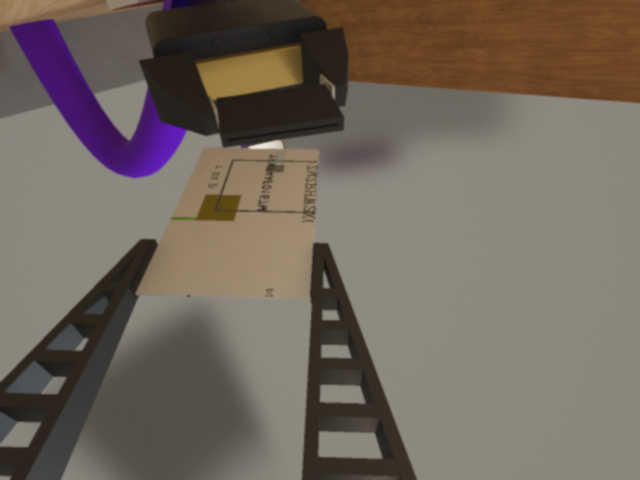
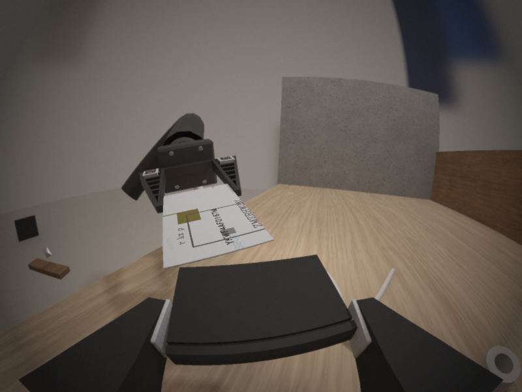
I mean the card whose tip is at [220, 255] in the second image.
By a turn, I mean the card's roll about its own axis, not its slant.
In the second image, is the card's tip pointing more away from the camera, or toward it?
toward

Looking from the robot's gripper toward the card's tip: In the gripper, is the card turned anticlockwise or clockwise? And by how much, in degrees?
0°

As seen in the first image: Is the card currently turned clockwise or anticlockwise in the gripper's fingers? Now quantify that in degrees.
0°
